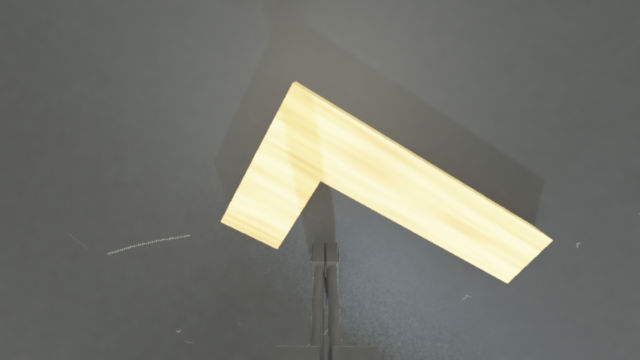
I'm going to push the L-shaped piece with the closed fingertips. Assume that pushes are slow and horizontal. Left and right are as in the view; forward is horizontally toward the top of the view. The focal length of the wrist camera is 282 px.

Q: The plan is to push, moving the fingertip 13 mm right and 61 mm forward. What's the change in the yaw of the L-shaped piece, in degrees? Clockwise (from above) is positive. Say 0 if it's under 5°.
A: 20

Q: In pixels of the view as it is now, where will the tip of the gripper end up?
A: (355, 150)

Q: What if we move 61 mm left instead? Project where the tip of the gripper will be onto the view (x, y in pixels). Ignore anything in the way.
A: (209, 262)

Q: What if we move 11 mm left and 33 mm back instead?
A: (305, 311)

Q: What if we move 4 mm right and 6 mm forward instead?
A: (332, 253)

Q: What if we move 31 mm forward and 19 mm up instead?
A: (326, 231)
